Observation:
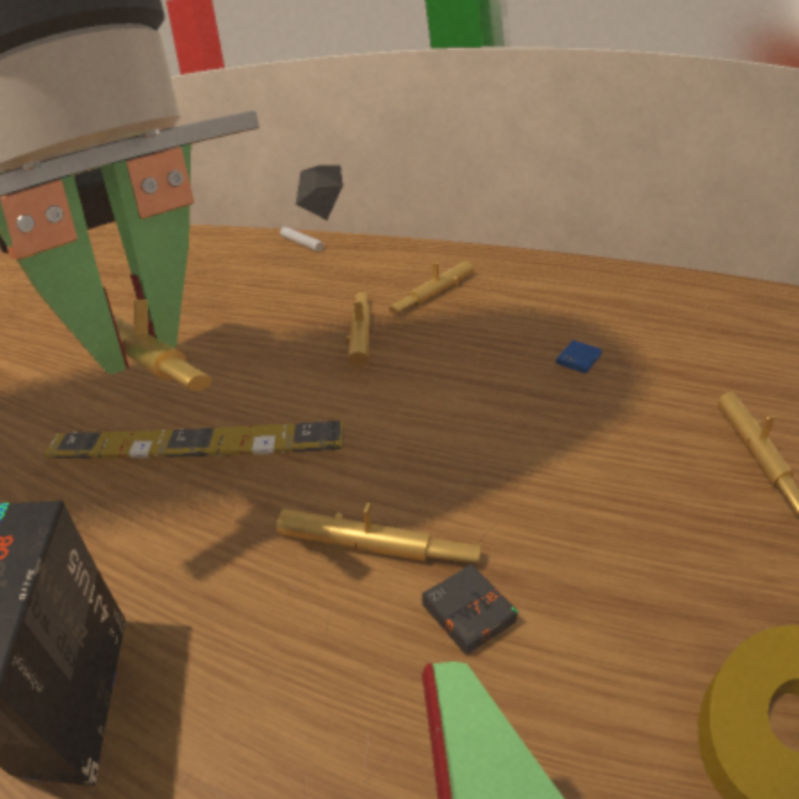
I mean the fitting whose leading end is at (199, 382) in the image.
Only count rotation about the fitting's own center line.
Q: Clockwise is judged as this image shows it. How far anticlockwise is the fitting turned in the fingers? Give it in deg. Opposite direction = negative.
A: -14
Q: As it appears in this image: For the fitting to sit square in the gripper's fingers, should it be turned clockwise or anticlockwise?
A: anticlockwise
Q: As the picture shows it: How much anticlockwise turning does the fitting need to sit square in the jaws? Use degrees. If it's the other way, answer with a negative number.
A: 14
